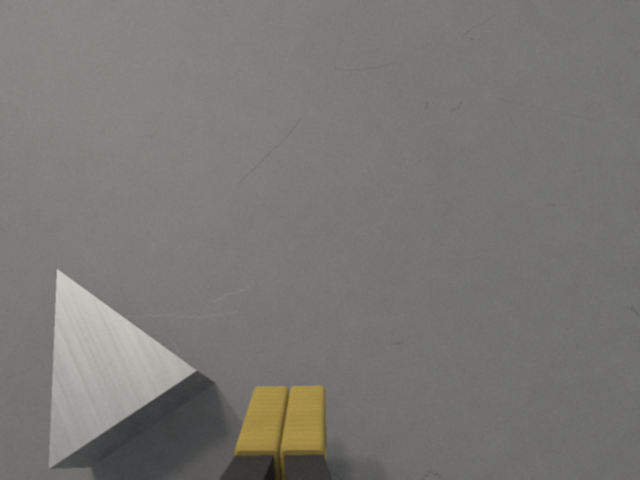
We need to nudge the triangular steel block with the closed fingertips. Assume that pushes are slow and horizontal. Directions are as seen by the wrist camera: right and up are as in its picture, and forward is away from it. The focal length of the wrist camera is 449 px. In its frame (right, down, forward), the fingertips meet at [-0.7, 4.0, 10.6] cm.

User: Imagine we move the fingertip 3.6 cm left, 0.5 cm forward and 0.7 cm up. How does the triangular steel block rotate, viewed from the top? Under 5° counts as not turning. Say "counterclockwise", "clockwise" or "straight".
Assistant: counterclockwise
